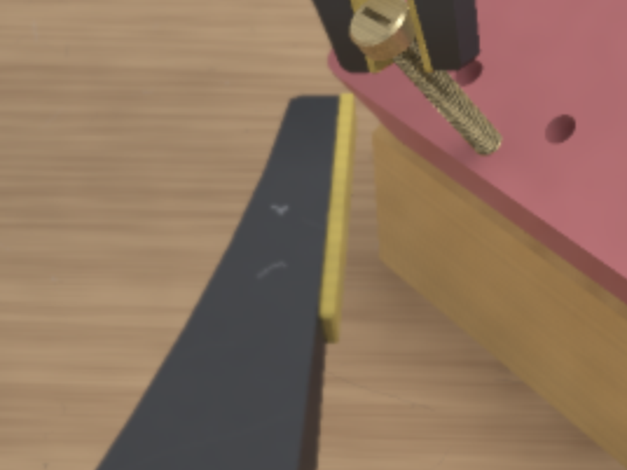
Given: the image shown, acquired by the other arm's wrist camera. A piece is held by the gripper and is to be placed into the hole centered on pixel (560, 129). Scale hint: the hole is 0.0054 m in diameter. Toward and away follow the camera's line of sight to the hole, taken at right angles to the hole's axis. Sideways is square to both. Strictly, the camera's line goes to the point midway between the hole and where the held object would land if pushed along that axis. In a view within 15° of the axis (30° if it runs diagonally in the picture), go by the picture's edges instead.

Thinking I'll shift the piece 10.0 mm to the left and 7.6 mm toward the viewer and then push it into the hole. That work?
No. That move goes the wrong way. Shift the piece 10.0 mm to the right and 7.6 mm toward the viewer. Then guide it straight in.
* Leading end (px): [488, 143]
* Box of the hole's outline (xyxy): [544, 114, 575, 143]
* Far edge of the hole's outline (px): [552, 120]
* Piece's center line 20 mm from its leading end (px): [425, 72]
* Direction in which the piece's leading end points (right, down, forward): [0.46, 0.52, 0.72]
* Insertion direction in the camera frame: [0.47, 0.53, 0.71]
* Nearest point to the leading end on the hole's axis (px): [559, 128]
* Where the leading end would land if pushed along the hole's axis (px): [489, 144]
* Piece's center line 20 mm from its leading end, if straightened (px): [424, 71]
